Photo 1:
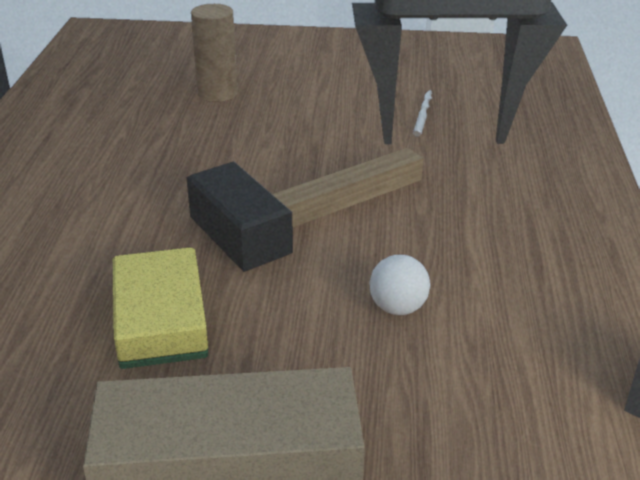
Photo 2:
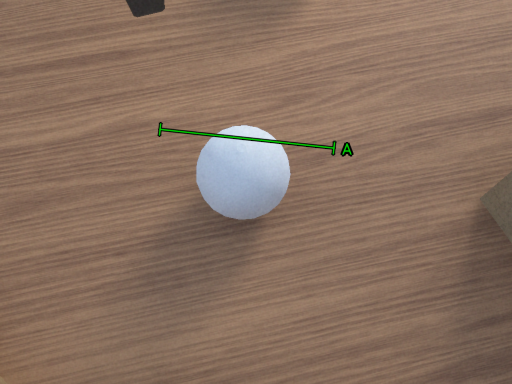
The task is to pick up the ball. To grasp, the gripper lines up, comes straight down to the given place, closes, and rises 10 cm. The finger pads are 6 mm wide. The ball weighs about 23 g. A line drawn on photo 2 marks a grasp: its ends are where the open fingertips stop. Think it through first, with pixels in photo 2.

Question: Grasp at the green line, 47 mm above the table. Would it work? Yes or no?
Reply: Open fingertips: (160, 129) and (333, 148)
Way in: clear.
Between the pads: nothing. They close 5 mm short of it.
Answer: No
